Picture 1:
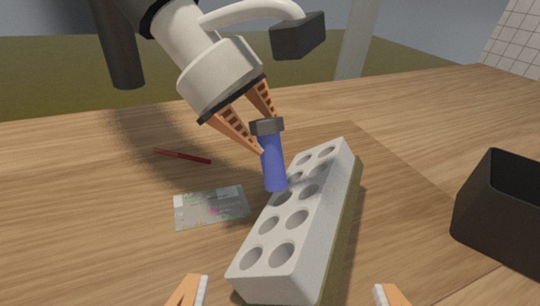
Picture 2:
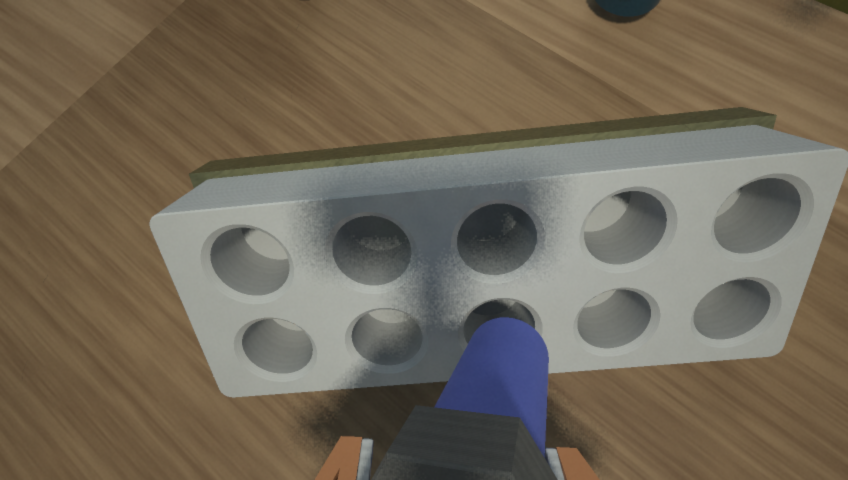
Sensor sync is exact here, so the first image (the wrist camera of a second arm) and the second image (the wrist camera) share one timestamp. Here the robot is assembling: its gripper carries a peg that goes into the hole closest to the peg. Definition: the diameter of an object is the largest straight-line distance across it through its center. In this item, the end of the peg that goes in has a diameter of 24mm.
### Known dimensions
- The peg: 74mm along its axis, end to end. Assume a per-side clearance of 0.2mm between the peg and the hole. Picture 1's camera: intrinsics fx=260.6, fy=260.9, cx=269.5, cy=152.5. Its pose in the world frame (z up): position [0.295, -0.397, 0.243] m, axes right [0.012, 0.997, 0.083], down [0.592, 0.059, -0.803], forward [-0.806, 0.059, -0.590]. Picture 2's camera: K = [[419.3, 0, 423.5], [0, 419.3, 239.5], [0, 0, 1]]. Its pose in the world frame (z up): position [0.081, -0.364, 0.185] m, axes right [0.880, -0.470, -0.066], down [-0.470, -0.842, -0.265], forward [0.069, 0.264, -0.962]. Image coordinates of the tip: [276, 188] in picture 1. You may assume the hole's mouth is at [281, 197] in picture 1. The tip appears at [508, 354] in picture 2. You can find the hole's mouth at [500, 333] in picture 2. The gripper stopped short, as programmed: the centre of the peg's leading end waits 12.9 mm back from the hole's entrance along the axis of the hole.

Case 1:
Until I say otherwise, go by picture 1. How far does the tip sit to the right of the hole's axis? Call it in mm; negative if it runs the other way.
1

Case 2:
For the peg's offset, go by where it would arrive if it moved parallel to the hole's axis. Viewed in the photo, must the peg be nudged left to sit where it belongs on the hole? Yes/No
Yes

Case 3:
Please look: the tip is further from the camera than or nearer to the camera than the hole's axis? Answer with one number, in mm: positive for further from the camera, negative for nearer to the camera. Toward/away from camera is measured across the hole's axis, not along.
-2

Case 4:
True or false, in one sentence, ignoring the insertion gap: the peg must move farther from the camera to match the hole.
True, it must move farther from the camera.

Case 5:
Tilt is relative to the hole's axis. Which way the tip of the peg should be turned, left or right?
It should be turned to the right.

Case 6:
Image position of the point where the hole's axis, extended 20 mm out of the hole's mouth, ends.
[271, 183]

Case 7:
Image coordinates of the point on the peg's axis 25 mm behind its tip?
[273, 165]

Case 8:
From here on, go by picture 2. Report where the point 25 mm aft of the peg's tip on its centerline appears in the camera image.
[496, 394]

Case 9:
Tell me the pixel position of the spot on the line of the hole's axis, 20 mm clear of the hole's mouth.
[511, 376]

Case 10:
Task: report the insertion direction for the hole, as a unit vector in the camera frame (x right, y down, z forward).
[0.00, -0.44, 0.90]

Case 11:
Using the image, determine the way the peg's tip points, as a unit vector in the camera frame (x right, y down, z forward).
[0.30, -0.14, 0.94]

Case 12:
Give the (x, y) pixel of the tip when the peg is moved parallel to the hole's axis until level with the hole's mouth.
[501, 327]

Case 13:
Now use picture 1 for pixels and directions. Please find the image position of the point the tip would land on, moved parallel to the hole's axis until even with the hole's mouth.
[283, 197]

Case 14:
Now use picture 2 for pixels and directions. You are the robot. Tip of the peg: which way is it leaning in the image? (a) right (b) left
a
